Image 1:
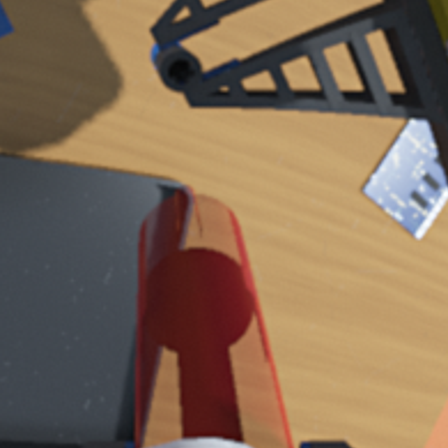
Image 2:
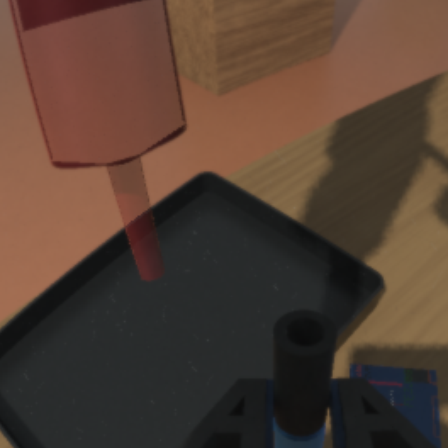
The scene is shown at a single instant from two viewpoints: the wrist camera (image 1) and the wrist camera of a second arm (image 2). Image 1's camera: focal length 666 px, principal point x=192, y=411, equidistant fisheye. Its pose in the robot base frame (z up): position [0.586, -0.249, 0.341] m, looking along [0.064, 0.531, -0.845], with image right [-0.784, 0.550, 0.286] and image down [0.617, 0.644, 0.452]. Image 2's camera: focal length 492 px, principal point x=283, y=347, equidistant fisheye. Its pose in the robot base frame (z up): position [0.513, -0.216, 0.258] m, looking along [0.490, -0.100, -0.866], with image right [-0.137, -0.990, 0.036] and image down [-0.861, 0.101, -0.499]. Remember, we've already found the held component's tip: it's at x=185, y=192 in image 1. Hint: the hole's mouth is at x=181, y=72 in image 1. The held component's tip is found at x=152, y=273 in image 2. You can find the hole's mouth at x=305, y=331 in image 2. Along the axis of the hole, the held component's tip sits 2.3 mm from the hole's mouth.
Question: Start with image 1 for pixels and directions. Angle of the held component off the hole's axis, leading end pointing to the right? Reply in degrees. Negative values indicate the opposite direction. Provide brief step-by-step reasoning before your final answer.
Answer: Leading end at x=185, y=192
50 mm back along its center line: x=198, y=314
If it were straight, that would be at x=214, y=281
The difference has a component of 14.5 px to the left
At about 6.02 px/mm, that's 14.5 / 6.02 = 2.4 mm
Its back end leans asin(2.4 / 50) = 3° that way, so its leading end points to the right
Answer: +3
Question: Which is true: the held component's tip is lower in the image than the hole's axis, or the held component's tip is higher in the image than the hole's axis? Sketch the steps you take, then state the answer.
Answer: Leading end at x=185, y=192, hole at x=181, y=72
Gap along the axis ≈ 2.3 mm
Pushed straight in, it lands at x=184, y=189
Its miss has a component of 118.1 px toward the bottom of the picture
Scale that way ≈ 4.25 px/mm
Offset = 118.1 / 4.25 = 27.8 mm
Answer: lower
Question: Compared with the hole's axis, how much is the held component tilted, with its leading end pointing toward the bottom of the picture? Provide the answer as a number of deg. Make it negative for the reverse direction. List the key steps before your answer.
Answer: Leading end at x=185, y=192
50 mm back along its center line: x=198, y=314
If it were straight, that would be at x=214, y=281
The difference has a component of 34.2 px toward the bottom of the picture
At about 5.46 px/mm, that's 34.2 / 5.46 = 6.3 mm
Its back end leans asin(6.3 / 50) = 7° that way, so its leading end points toward the top of the picture
Answer: -7
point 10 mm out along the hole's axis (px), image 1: x=185, y=77
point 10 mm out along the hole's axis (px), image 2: x=307, y=280
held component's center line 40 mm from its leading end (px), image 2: x=94, y=35
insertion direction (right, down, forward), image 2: [-0.01, 0.68, 0.74]
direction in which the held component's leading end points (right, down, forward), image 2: [0.09, 0.74, 0.66]
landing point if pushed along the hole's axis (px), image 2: x=155, y=283
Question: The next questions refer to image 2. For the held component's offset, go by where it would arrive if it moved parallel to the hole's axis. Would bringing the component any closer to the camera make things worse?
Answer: No
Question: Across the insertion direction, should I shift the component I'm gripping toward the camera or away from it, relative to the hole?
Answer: I should shift it toward the camera.
